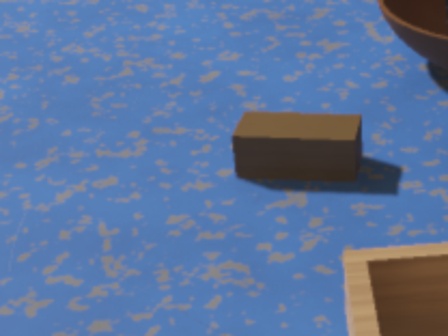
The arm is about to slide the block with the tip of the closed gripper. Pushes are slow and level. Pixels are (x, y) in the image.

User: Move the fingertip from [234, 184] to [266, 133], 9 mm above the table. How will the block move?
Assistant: It slides, and turns clockwise by about 50° (seen from above).
